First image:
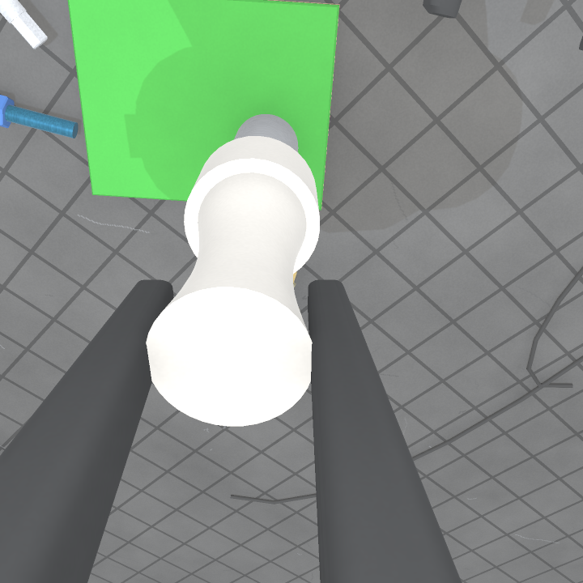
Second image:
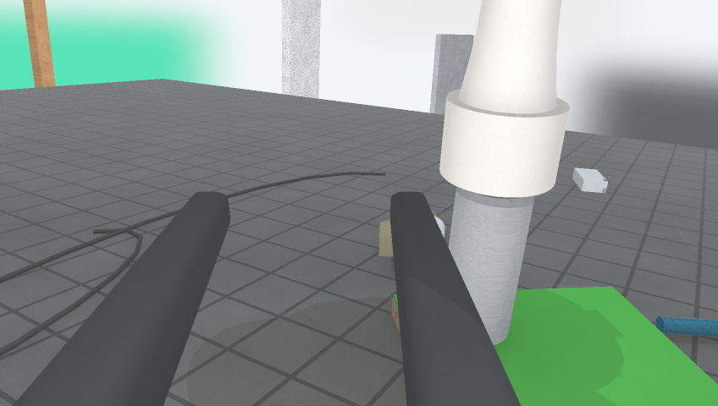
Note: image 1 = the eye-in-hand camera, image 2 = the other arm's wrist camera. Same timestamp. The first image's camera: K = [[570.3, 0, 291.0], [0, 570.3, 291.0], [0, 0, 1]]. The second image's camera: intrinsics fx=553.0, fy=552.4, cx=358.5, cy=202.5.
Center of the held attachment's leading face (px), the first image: [257, 195]
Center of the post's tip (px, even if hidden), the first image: [253, 195]
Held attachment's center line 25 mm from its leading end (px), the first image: [251, 228]
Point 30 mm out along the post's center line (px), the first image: [242, 238]
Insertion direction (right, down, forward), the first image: [0.04, -0.50, 0.86]
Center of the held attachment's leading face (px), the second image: [496, 174]
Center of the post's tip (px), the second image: [495, 186]
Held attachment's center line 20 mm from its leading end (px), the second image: [505, 110]
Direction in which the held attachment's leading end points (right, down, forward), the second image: [-0.03, 0.91, 0.42]
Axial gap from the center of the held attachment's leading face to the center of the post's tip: 4.6 mm
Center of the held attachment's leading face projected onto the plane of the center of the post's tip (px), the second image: [493, 188]
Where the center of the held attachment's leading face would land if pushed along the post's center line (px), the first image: [258, 190]
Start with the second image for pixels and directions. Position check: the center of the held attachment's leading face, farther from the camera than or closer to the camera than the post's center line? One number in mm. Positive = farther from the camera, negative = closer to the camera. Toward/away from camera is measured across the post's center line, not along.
-2.2
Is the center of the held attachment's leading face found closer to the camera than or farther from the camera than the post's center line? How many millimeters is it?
2.2 mm closer
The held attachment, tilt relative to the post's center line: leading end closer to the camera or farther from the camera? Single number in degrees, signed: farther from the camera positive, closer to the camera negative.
3
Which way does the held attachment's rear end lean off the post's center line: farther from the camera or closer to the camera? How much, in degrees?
3° closer
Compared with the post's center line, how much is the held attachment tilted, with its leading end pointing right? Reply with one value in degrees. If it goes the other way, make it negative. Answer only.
1
